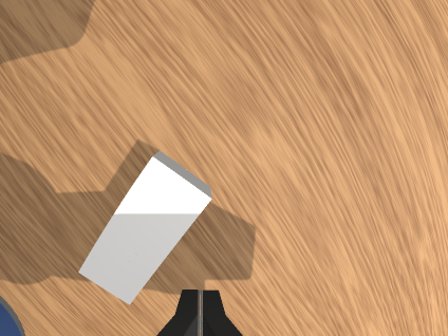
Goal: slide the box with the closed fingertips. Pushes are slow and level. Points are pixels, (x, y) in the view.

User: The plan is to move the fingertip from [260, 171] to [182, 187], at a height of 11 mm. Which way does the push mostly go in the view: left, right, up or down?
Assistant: left

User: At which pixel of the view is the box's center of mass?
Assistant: [143, 229]

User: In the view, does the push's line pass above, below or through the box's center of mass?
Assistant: Above it

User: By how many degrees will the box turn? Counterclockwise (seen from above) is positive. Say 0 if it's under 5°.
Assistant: 11
